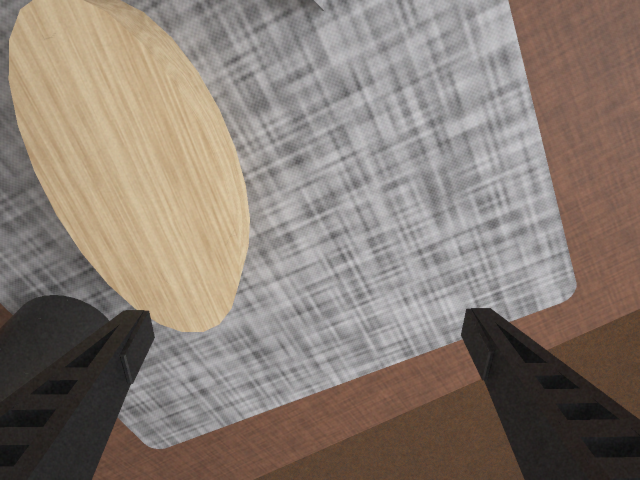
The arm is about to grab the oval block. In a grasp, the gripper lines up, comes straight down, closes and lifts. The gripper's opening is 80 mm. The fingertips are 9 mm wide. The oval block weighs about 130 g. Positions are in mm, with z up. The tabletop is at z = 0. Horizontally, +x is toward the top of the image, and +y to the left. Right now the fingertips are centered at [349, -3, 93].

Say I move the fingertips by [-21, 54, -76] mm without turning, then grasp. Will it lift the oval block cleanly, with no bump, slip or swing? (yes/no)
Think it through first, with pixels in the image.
Open fingertips: [91, 253] and [278, 252]
Their height above the table: 17 mm
Way in: clear.
The fingers overlap it by 16 mm from their tips.
Width at the pads: 57 mm
Once gripped, the pads press on it about 15° from head-on.
Weight: about 130 g
Center of mass: [152, 179], 34 mm horizontally from the middle of where it's gripped
The pads can hold that.
Answer: yes

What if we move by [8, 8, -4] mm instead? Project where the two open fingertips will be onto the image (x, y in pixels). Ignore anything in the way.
[119, 290] and [432, 288]

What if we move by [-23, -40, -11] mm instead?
[308, 358] and [568, 356]

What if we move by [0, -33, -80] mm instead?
[291, 202] and [479, 202]
